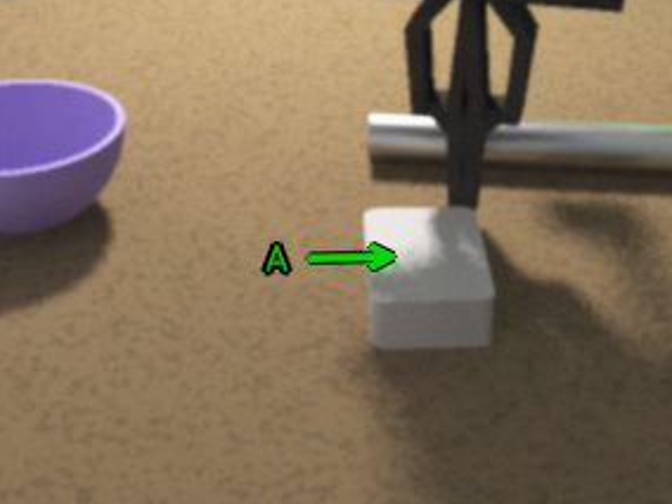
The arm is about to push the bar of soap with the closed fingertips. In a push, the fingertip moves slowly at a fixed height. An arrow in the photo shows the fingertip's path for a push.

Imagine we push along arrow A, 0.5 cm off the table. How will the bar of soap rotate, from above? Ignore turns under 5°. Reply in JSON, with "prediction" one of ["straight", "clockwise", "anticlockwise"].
{"prediction": "clockwise"}
